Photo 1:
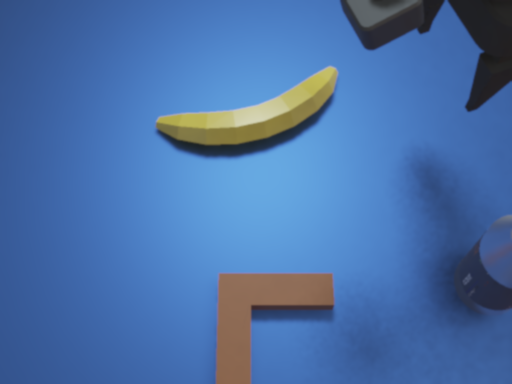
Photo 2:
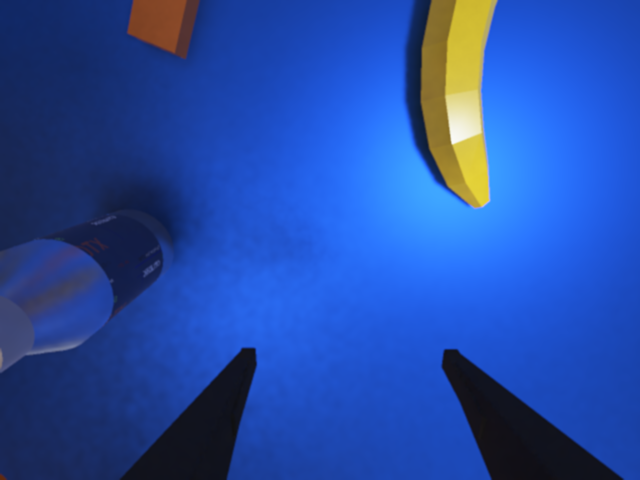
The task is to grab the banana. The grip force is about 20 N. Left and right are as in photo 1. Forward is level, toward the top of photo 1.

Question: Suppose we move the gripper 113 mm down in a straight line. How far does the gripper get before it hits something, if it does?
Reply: About 104 mm
